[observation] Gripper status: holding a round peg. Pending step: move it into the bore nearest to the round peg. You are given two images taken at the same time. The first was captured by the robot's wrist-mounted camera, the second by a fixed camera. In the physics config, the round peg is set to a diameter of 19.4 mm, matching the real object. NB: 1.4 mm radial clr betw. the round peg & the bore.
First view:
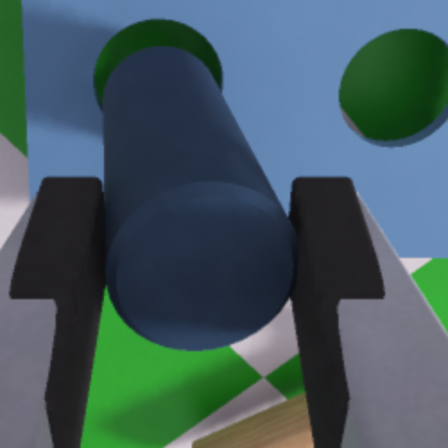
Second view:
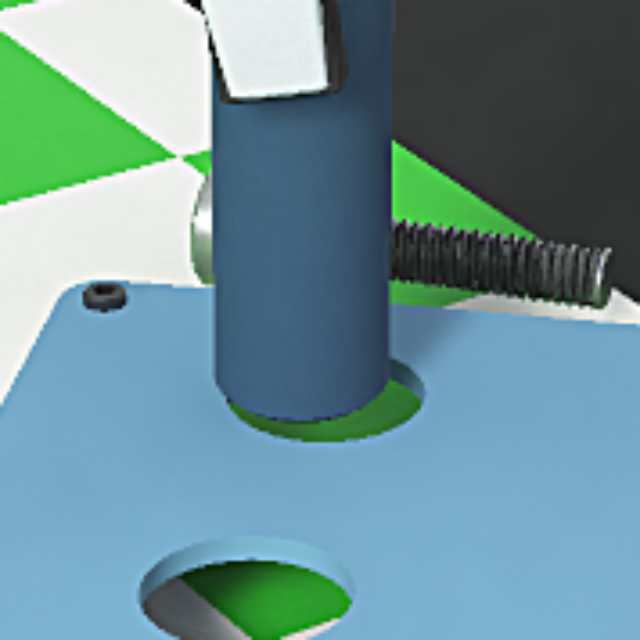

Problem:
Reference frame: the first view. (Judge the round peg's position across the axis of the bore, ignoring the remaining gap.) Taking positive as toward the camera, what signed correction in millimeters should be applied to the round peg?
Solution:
+2.6 mm
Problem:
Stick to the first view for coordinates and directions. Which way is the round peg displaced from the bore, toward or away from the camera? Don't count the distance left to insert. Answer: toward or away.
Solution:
away
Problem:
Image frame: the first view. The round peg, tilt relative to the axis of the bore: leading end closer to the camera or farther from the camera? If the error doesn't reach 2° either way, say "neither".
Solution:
neither
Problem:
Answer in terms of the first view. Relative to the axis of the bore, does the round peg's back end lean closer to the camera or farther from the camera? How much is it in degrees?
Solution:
closer, 0.7°
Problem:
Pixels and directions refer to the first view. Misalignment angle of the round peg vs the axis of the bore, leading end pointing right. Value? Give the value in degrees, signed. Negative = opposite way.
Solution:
-3.1
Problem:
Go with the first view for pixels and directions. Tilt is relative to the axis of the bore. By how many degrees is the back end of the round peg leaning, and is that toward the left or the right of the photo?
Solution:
3.1°, toward the right.
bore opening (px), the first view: [158, 82]
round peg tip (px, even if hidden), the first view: [160, 100]
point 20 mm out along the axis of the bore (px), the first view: [162, 127]
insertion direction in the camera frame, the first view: [-0.08, -0.37, 0.92]
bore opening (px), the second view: [326, 393]
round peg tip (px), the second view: [302, 380]
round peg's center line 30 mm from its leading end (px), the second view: [301, 145]
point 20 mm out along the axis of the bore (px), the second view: [324, 234]
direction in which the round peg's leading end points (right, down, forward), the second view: [-0.07, 0.85, 0.52]
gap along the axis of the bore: 1.5 mm
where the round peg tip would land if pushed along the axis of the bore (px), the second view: [302, 392]
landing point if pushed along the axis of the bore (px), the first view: [160, 97]
